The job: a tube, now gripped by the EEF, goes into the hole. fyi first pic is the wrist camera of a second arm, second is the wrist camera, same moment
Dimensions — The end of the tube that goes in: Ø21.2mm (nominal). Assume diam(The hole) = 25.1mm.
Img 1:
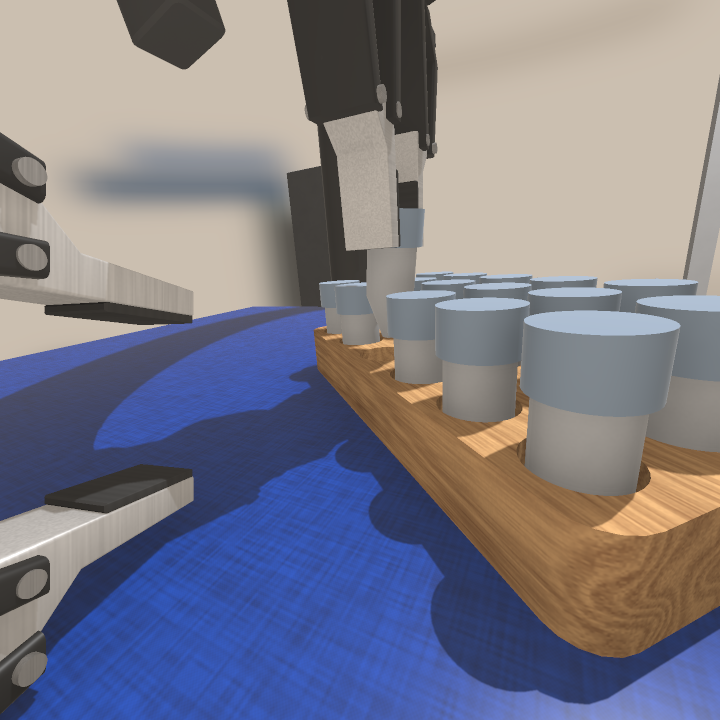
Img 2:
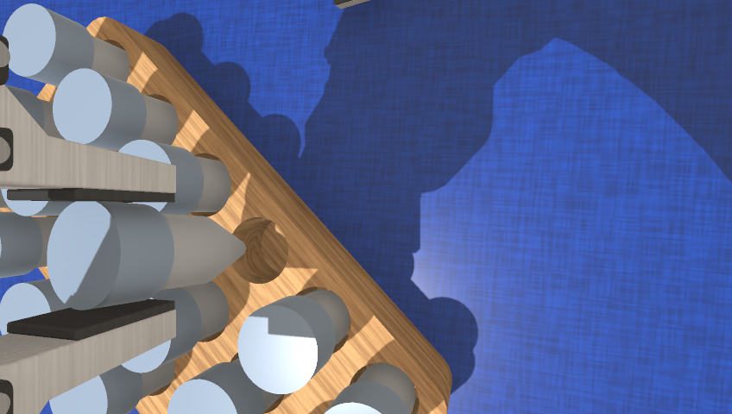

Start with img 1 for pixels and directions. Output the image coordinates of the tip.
(388, 336)
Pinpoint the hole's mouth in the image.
(386, 353)
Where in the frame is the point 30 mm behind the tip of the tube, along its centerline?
(390, 270)
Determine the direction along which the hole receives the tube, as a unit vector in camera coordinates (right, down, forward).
[0.07, 0.96, 0.28]
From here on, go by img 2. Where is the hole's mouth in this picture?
(257, 250)
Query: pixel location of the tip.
(239, 248)
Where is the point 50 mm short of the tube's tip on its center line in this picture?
(103, 253)
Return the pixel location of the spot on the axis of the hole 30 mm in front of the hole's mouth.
(206, 259)
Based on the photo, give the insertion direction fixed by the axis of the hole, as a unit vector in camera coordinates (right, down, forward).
[0.27, 0.00, 0.96]
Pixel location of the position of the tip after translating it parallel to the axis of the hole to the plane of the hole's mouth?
(253, 246)
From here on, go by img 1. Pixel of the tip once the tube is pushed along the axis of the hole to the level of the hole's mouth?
(388, 354)
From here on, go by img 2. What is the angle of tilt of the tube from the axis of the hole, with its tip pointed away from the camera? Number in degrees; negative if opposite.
-6
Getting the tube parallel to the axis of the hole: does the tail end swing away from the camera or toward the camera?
toward
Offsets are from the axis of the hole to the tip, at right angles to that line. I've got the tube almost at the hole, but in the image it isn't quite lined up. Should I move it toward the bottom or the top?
bottom
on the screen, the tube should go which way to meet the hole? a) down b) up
a
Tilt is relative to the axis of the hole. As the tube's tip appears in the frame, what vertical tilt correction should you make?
Tip tilted up
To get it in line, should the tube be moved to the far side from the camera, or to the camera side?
To the camera side, 1.7 mm.
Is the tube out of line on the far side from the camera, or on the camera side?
On the far side from the camera, 1.7 mm.
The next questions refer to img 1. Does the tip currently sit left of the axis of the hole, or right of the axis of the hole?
right
